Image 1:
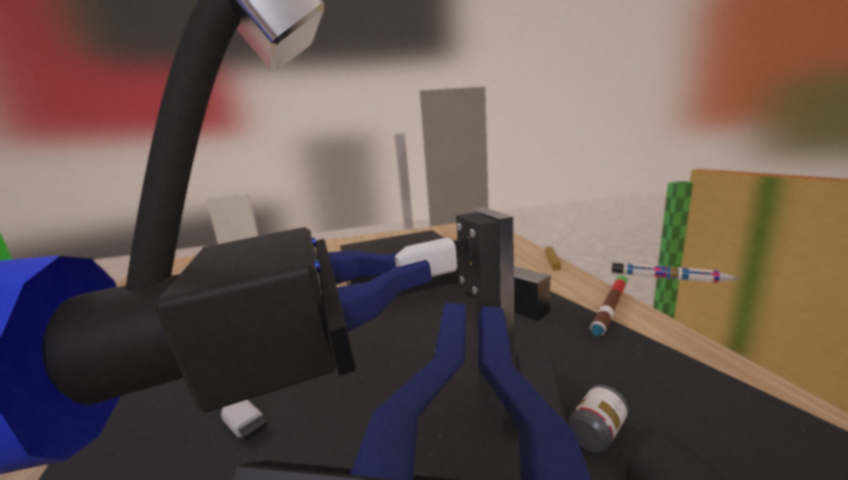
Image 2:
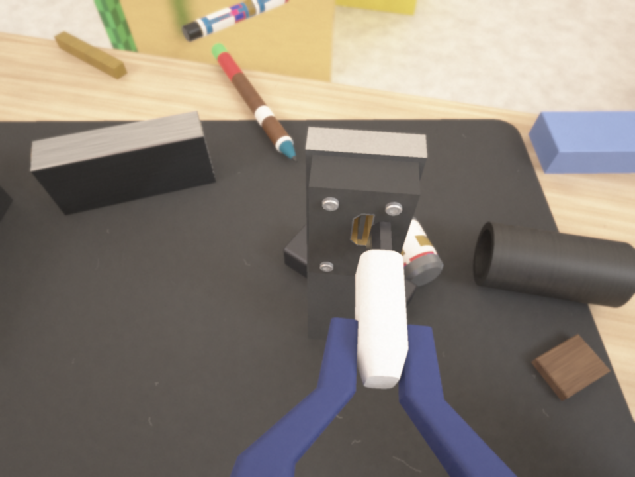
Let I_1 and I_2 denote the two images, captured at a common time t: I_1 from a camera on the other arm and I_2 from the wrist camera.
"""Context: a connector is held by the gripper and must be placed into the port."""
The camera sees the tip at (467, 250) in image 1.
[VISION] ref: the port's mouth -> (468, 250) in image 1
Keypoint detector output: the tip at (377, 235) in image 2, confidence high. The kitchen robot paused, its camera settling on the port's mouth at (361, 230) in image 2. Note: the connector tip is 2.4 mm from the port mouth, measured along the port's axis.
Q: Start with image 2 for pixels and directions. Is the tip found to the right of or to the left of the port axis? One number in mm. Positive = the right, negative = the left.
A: 4.2

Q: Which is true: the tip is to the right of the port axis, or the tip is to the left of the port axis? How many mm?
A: Right, 4.2 mm

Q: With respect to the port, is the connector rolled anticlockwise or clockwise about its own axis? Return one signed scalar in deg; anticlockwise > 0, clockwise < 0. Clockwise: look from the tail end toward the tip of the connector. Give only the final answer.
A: -2

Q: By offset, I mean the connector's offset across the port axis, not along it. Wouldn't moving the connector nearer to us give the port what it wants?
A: No

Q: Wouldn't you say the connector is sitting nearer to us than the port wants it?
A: Yes

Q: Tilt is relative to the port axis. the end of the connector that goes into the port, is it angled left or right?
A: left

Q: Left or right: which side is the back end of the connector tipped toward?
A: Right

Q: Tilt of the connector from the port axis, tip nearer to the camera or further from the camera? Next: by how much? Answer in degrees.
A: Nearer, 2°
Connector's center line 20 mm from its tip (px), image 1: (432, 258)
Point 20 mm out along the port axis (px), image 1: (433, 257)
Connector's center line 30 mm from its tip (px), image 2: (380, 346)
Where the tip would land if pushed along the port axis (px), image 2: (377, 228)
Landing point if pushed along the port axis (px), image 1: (471, 249)

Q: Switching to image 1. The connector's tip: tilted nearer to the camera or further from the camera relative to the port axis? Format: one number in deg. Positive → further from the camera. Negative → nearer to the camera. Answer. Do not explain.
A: 1
